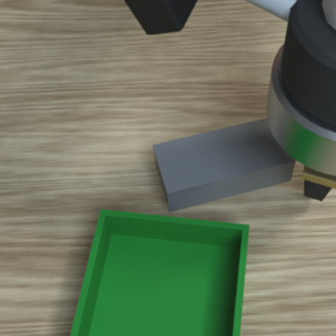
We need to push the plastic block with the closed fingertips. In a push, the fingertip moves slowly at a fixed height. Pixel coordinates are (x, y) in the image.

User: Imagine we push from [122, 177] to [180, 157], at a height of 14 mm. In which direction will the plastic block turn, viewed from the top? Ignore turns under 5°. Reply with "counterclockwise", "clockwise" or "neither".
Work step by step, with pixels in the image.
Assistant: In the image, it goes mostly right.
The center of mass is at [223, 163].
The push's line passes above the center of mass.
Pushing right, above the center of mass, turns it clockwise.
Answer: clockwise
